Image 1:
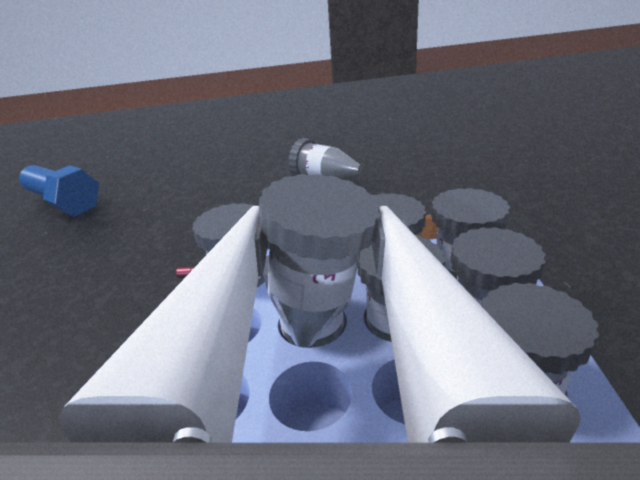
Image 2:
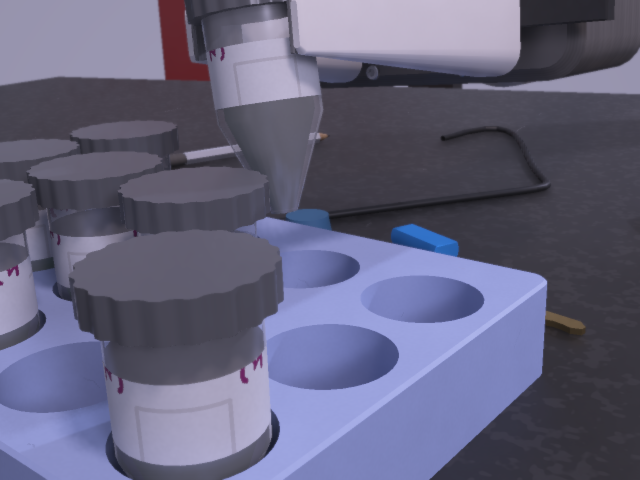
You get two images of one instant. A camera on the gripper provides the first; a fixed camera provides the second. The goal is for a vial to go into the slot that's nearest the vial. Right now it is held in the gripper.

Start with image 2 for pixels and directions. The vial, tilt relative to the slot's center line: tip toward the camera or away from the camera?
toward

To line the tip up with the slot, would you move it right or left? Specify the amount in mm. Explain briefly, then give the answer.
Tip at x=284, y=211, slot at x=305, y=267
Gap along the axis ≈ 18.2 mm
Pushed straight in, it lands at x=287, y=277
Its miss has a component of 17.9 px left
Scale that way ≈ 3.72 px/mm
Offset = 17.9 / 3.72 = 4.8 mm
Final answer: 4.8 mm right

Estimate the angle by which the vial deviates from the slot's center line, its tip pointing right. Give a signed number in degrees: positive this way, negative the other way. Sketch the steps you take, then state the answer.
Tip at x=284, y=211
50 mm back along its center line: x=255, y=13
If it were straight, that would be at x=274, y=9
The difference has a component of 20.4 px left
At about 4.13 px/mm, that's 20.4 / 4.13 = 4.9 mm
Its back end leans asin(4.9 / 50) = 6° that way, so its tip points right
Final answer: 6

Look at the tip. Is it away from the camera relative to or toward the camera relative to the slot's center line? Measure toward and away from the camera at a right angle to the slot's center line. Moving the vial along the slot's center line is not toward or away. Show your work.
Image 2: tip at x=284, y=211, slot at x=305, y=267
Image 1: tip at x=303, y=340, slot at x=310, y=393
Let g be the gap along the axis, d the offset away from image 2's camera, and s the offset to the right in image 2
s ≈ -4.8 mm
In image 2 it looks 14.7 mm out along the axis: 0.94 g + 0.35 d = 14.7
In image 1 it looks 17.8 mm out along the axis: 0.62 g - 0.65 d - 0.44 s = 17.8
Solving: g = 18.2 mm, d = -6.8 mm
Final answer: toward

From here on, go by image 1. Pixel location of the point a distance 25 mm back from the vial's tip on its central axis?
x=310, y=287

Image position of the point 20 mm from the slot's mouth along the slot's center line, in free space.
x=304, y=354

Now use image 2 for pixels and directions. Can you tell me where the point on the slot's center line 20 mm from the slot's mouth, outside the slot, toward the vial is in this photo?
x=302, y=197

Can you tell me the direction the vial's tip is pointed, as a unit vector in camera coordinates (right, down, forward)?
[0.14, 0.98, 0.15]

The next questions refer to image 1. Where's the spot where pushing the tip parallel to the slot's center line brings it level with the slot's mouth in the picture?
x=308, y=375

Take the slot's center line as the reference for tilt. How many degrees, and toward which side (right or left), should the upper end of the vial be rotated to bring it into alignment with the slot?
10° to the left

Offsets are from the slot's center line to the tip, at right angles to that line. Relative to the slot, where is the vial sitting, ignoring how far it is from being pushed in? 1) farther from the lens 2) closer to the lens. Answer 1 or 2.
1

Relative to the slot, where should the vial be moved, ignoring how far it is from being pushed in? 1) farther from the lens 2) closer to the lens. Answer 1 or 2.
2
